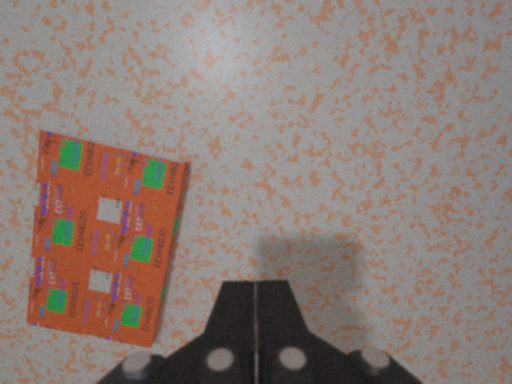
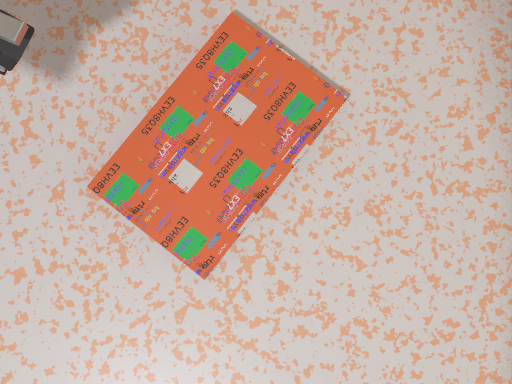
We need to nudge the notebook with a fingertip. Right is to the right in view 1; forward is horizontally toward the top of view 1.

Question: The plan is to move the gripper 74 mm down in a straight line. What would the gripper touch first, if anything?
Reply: Nothing
